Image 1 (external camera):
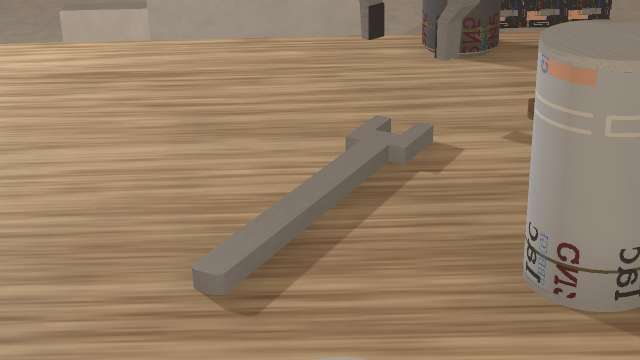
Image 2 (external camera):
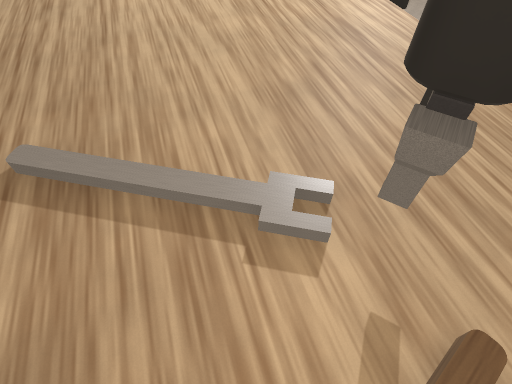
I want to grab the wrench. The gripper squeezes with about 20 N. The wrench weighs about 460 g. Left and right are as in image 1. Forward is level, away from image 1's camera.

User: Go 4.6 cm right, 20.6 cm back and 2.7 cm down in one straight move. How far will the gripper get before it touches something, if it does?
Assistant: About 15.7 cm
